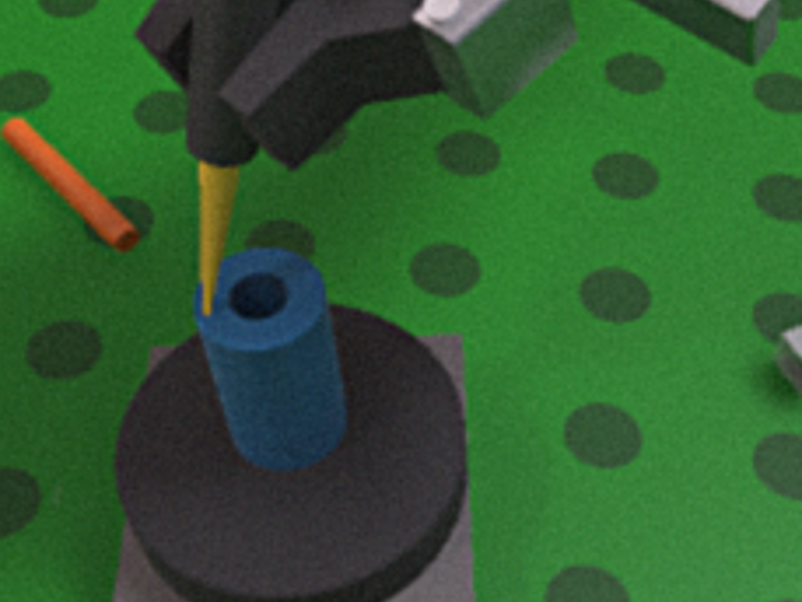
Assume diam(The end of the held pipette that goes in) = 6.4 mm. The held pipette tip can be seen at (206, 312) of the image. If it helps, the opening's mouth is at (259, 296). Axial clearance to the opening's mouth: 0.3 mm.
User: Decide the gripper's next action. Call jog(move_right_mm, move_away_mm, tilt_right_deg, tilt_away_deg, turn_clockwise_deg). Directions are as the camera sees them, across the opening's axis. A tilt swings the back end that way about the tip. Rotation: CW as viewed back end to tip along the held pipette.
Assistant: jog(9.0, 0.9, -15, -3, 0)
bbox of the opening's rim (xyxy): [228, 272, 289, 320]
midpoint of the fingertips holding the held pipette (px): (215, 105)
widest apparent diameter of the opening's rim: 62 px
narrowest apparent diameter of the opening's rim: 46 px
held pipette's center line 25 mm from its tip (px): (217, 193)
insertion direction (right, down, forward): [0.08, 0.61, 0.79]
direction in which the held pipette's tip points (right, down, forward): [-0.16, 0.70, 0.70]
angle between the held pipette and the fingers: 53°
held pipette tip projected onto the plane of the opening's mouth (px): (207, 313)
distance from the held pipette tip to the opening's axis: 9.0 mm
